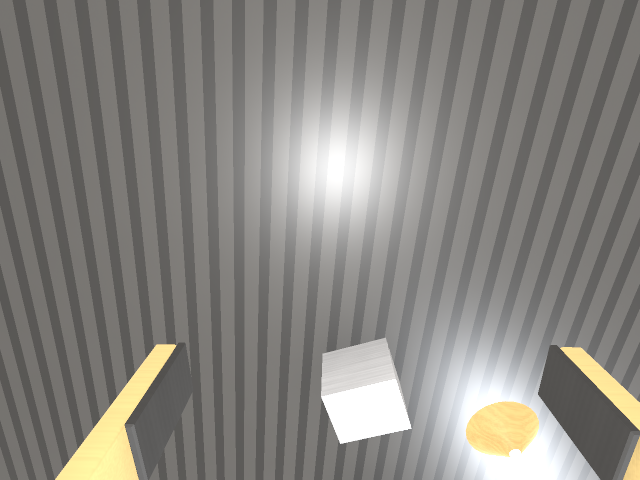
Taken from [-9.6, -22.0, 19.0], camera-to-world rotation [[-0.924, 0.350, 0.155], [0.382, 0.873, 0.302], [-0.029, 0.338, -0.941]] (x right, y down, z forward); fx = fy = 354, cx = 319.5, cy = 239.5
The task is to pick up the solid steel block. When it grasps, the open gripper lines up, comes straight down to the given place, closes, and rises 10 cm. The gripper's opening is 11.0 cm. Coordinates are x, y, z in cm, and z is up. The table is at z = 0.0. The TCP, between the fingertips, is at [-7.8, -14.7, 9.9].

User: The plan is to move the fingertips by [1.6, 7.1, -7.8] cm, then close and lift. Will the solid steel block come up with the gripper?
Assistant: Yes.

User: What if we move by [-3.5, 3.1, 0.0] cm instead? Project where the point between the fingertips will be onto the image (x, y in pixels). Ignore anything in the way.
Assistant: [498, 410]

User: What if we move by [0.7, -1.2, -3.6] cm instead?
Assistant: [329, 289]
